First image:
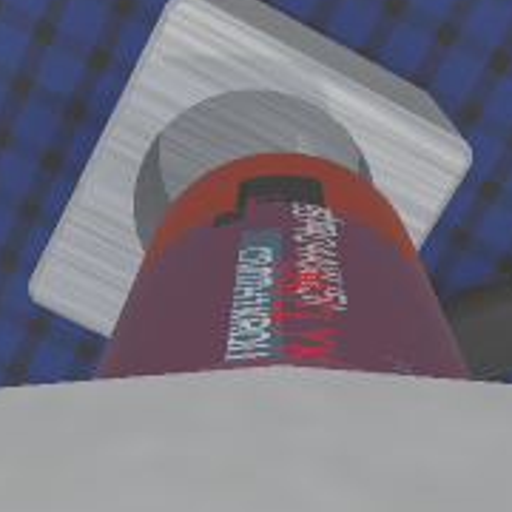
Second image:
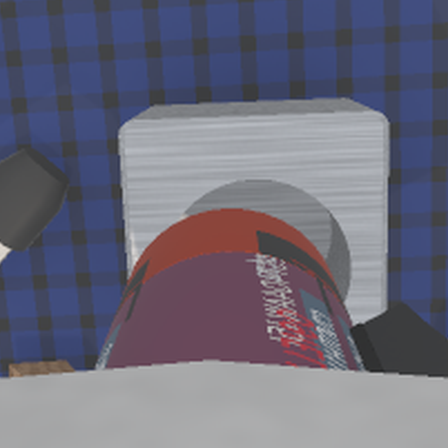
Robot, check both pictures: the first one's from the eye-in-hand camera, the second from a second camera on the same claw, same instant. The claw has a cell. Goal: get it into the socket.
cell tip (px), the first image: (280, 285)
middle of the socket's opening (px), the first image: (254, 210)
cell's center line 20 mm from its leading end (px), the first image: (281, 349)
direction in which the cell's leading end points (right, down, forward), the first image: [0.02, -0.27, 0.96]
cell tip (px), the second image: (230, 311)
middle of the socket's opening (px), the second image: (256, 272)
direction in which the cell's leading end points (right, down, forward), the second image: [0.02, -0.27, 0.96]
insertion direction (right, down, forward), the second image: [0.04, -0.25, 0.97]
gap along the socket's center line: 23.5 mm
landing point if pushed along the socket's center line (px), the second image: (232, 270)
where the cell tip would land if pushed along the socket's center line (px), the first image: (280, 226)
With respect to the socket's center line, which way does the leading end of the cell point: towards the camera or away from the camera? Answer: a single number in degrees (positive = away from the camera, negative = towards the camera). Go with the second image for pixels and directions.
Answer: -2
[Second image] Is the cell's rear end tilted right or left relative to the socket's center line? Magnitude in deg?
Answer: right, 1 degree
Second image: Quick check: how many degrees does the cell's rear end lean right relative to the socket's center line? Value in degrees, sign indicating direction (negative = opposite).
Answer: 1
